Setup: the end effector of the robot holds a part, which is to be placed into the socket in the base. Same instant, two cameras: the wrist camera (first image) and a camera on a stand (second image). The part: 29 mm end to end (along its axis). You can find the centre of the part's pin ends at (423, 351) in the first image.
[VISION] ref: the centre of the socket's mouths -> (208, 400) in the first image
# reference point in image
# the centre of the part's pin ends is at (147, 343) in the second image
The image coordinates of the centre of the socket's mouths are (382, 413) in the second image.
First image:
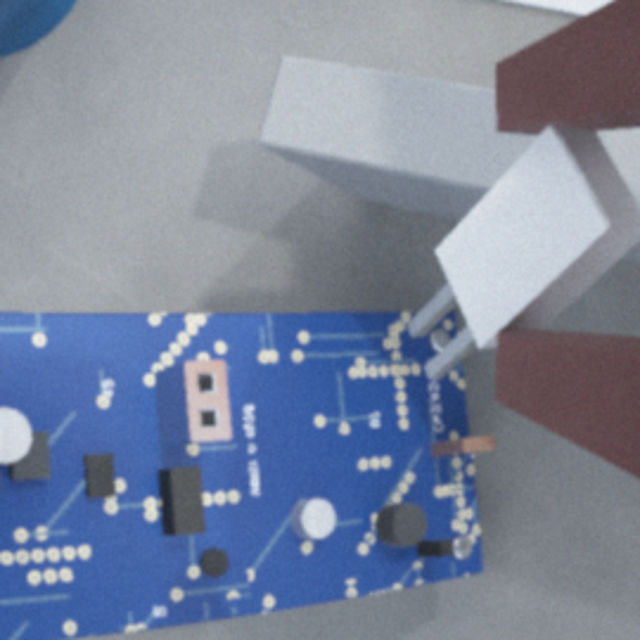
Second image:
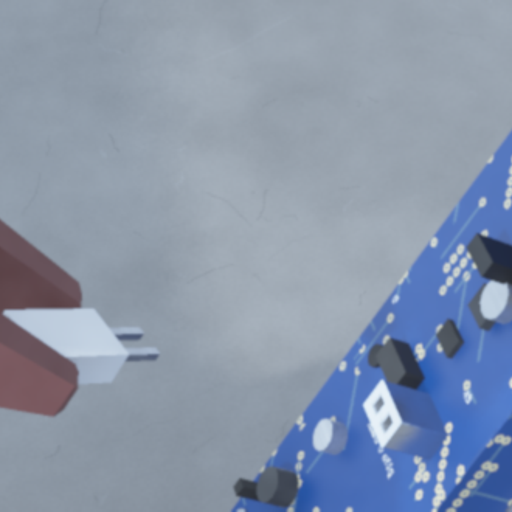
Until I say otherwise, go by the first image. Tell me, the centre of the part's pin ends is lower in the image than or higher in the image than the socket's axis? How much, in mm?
0.6 mm lower
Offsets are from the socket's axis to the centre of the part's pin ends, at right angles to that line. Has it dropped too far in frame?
Yes
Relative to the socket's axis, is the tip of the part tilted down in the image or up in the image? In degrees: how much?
21.2° down
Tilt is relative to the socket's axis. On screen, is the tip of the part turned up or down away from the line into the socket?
down
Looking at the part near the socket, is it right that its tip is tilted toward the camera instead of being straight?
Yes
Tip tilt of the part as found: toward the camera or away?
As found, the tip is tilted 4.7° toward the camera.
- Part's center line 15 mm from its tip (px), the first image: (508, 269)
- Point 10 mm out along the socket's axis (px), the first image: (241, 392)
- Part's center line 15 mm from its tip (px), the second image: (80, 346)
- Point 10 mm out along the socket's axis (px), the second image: (338, 400)
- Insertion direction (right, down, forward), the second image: [0.75, 0.33, 0.58]
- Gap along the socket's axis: 49.9 mm
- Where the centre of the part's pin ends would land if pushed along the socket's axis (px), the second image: (381, 410)
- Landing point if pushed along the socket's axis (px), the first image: (207, 404)
